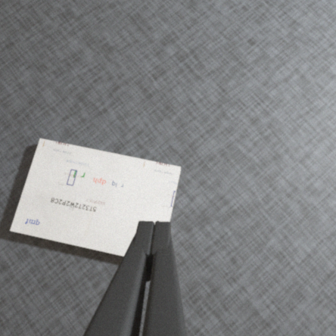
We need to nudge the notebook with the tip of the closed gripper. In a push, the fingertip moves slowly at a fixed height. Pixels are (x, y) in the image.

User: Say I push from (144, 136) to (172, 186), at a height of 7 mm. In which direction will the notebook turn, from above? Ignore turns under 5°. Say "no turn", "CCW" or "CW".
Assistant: CW
